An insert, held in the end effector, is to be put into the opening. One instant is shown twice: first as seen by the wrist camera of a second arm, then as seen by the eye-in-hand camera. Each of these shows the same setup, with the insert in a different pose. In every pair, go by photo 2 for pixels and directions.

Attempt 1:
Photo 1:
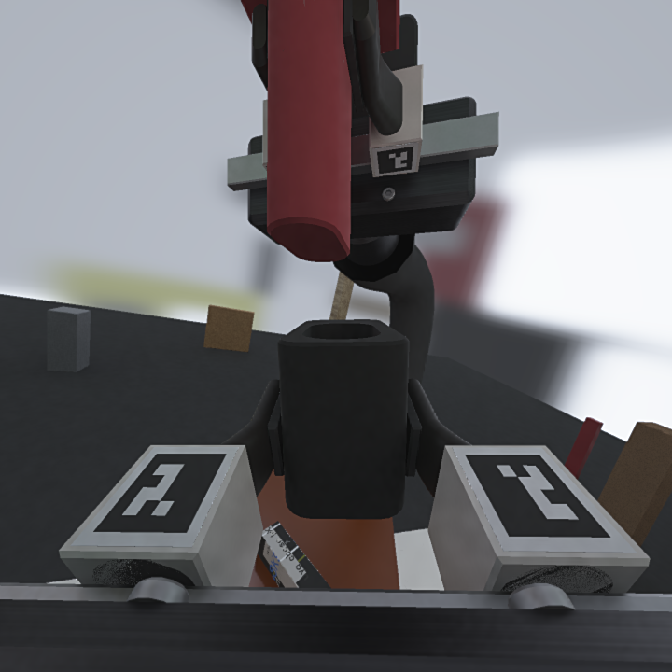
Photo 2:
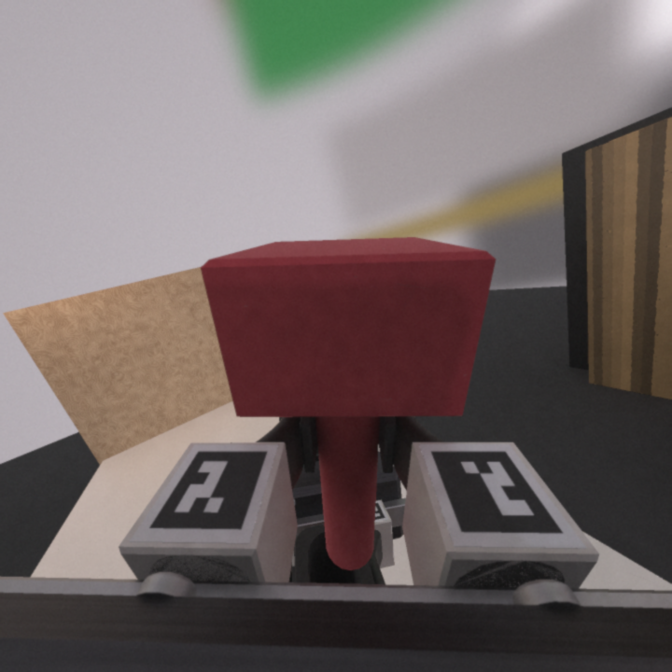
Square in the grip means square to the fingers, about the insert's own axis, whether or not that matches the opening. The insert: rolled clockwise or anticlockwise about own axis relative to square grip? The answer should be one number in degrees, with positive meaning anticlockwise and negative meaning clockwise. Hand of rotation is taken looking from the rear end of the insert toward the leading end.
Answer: 0
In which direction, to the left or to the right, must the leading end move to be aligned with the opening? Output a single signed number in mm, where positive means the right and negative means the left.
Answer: -7
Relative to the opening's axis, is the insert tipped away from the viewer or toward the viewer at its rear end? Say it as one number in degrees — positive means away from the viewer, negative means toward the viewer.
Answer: -8
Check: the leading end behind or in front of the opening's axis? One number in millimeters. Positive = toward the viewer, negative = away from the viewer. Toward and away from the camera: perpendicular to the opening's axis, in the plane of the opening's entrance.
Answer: -3
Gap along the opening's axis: 21 mm

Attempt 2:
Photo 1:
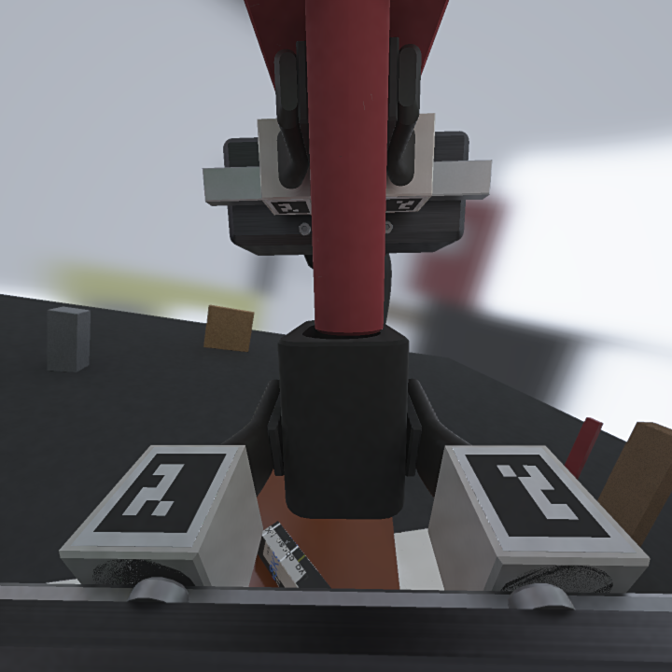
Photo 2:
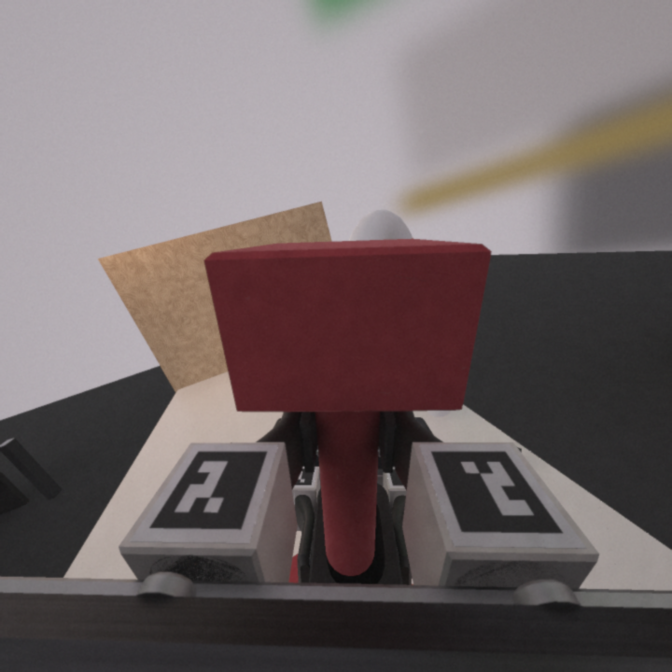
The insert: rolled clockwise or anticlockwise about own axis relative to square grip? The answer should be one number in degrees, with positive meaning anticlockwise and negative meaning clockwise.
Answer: 0
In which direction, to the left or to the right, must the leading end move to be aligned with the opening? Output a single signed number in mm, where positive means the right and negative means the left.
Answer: 2
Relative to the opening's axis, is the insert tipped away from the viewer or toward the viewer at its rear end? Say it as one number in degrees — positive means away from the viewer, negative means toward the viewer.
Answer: 2
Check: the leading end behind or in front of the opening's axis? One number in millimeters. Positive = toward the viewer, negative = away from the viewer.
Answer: -2
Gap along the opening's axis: 1 mm

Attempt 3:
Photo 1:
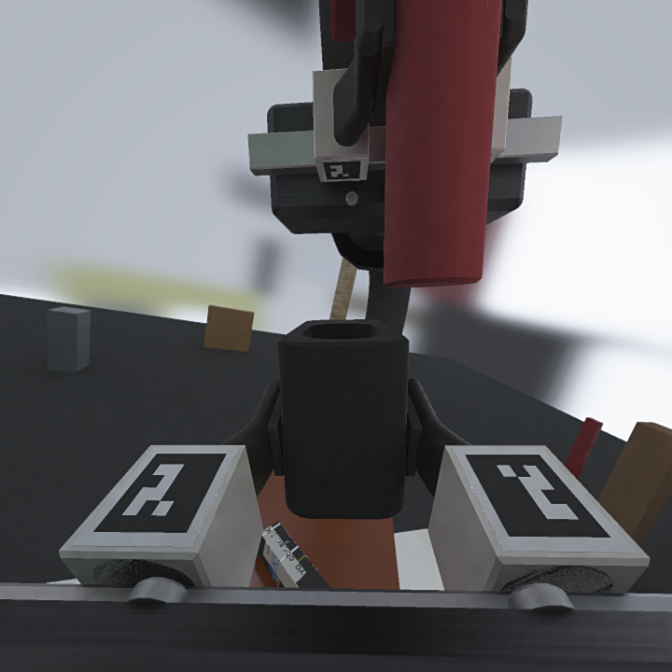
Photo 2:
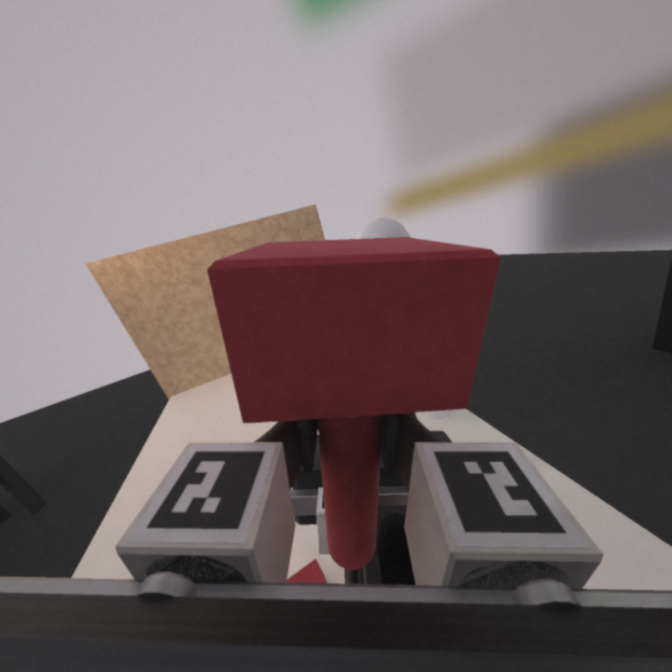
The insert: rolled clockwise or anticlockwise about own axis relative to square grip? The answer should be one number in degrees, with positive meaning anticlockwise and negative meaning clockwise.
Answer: 5
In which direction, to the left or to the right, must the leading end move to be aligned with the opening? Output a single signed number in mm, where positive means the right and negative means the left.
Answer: 21
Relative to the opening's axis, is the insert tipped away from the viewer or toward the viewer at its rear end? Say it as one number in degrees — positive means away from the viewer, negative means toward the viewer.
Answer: 0
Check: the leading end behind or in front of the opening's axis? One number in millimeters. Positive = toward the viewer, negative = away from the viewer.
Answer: -3
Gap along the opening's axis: 11 mm

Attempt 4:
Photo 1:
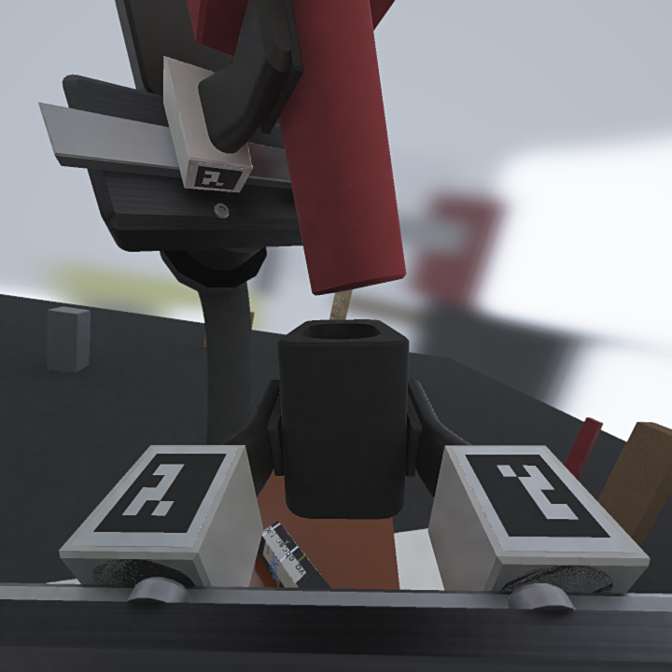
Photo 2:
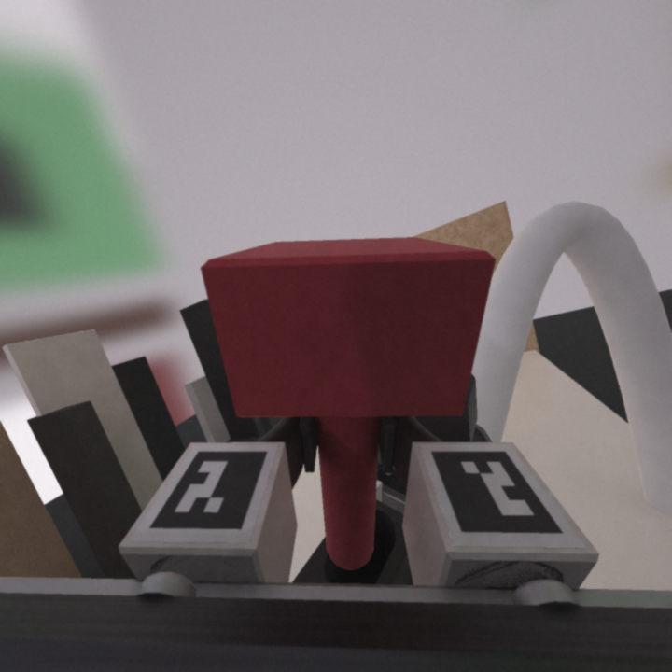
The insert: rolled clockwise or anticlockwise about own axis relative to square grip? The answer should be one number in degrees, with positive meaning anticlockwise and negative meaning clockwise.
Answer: 0
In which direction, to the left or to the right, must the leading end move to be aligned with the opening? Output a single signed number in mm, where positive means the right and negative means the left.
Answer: 3
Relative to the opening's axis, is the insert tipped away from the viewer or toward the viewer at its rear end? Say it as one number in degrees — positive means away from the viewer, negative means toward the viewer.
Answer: -7
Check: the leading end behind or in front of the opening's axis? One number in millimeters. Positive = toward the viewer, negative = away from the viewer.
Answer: -3
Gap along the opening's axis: 11 mm

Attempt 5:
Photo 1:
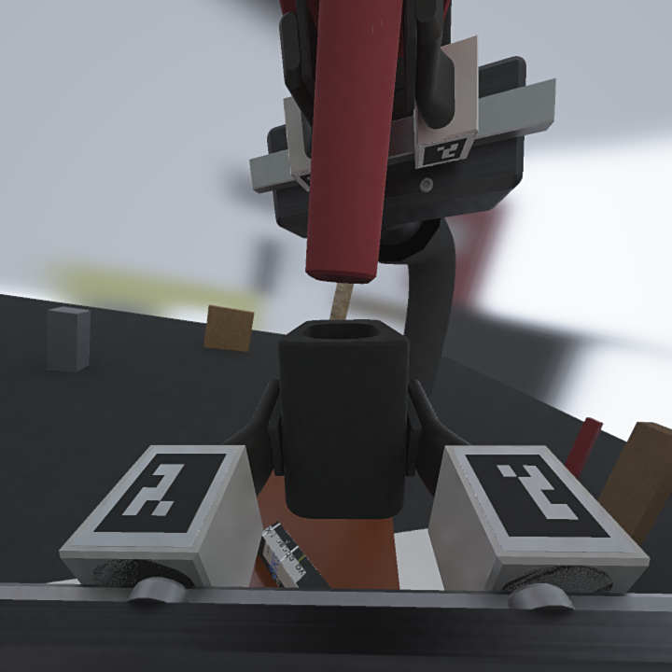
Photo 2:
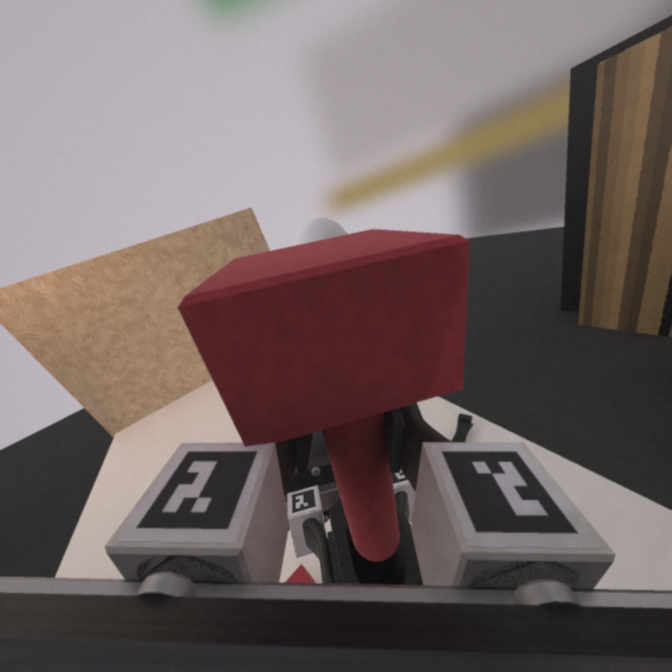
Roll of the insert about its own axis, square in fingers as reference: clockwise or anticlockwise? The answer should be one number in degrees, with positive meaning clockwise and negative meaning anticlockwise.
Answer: -13
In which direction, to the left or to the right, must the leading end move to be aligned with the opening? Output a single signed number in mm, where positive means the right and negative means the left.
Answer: 1
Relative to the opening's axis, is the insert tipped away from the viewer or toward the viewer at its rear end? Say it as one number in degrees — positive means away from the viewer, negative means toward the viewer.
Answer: -2
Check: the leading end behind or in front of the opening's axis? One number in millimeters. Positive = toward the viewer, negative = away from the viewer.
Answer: -2
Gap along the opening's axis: 13 mm
